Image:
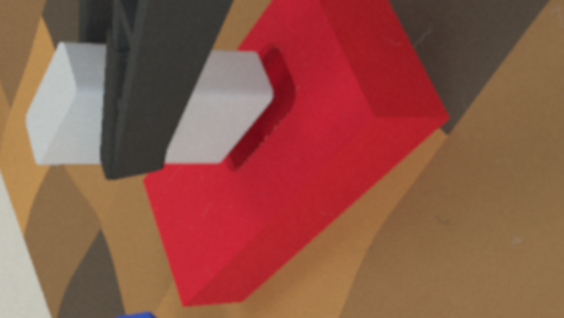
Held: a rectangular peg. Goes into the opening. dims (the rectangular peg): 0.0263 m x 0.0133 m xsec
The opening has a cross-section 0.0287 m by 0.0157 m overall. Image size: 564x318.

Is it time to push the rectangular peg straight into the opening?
Yes. It's lined up and straight, so slide it straight in.

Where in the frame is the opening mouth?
(251, 109)

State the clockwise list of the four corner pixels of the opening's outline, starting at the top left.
(272, 40), (296, 97), (232, 172), (212, 119)

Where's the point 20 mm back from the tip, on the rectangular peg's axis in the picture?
(157, 107)

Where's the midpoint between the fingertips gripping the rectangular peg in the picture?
(119, 125)

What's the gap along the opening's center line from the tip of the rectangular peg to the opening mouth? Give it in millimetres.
4 mm

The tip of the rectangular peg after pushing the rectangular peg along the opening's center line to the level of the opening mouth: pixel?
(251, 109)
